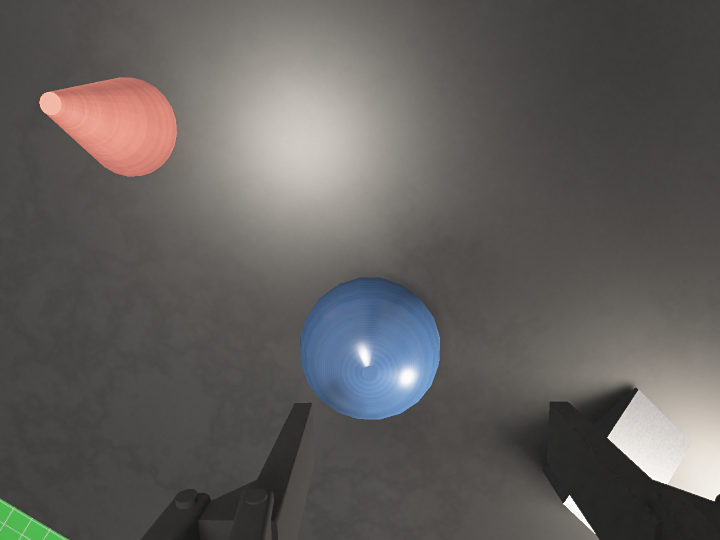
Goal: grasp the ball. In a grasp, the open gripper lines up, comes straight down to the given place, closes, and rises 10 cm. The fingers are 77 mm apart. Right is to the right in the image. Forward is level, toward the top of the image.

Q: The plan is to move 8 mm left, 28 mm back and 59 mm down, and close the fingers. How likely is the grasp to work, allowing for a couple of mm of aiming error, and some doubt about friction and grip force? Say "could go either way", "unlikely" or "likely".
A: unlikely

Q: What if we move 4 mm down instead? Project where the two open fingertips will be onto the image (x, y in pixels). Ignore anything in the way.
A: [315, 426] and [543, 425]

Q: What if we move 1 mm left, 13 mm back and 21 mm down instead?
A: [318, 436] and [521, 436]

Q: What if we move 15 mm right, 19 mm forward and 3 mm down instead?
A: [358, 375] and [594, 374]

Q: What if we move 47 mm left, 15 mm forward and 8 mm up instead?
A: [158, 399] and [405, 398]
